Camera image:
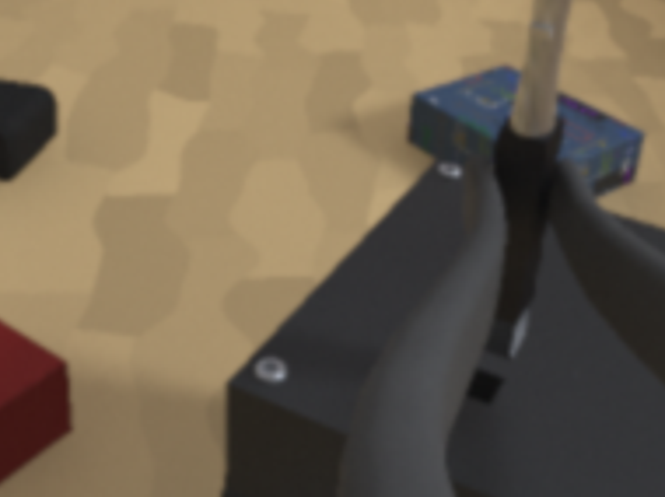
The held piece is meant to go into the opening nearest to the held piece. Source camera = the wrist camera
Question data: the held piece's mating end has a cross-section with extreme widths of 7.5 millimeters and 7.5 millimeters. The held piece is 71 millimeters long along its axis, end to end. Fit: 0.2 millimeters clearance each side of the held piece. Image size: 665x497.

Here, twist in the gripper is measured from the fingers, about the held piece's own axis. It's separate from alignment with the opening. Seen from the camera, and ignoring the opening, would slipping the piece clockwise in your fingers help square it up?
No

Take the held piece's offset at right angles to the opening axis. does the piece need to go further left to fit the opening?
yes

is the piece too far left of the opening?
no
